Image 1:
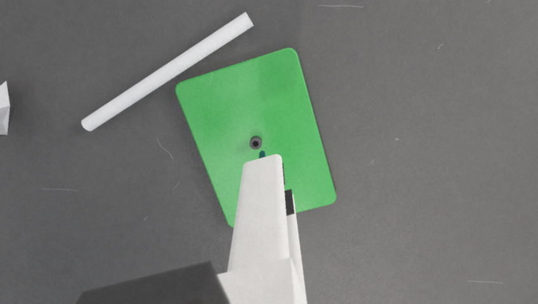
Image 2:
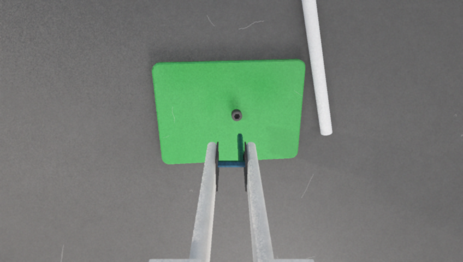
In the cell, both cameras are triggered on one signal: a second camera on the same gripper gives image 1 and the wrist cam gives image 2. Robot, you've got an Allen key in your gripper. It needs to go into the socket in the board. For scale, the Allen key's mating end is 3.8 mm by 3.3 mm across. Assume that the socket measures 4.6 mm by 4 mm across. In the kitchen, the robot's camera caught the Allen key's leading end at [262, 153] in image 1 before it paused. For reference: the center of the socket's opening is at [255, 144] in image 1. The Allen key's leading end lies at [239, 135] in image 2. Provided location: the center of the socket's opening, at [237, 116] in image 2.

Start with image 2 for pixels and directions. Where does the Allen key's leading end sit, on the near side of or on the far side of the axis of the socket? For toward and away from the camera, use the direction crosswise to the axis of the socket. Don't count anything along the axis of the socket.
far side
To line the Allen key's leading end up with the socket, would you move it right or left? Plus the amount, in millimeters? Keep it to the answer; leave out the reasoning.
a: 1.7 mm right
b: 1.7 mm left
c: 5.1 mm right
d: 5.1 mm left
a
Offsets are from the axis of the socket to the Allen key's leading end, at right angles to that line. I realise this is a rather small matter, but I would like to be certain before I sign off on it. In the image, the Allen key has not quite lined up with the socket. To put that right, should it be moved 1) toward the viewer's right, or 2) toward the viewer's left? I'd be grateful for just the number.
1
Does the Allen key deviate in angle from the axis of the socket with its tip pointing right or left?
right
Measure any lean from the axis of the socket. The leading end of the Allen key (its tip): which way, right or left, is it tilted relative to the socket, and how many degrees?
Right, 5°
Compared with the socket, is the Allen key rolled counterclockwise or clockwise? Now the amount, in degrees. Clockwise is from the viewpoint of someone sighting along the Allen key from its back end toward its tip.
Can't tell exactly from this view: probably between 17° clockwise and 23° counterclockwise. I'd look again from closer, or from another side.
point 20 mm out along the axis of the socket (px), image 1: [252, 154]
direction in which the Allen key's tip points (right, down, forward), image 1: [0.00, -0.41, 0.91]
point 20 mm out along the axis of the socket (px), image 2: [240, 127]
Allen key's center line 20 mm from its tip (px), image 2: [240, 149]
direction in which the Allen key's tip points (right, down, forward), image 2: [0.00, -0.41, 0.91]
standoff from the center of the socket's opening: 20.8 mm
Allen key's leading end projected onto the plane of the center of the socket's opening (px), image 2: [236, 123]
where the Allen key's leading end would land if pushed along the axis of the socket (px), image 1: [264, 142]
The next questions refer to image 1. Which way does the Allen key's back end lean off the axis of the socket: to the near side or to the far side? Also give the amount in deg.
Unclear from this view: probably between 5° to the near side and 27° to the far side. A closer look or another angle would help.
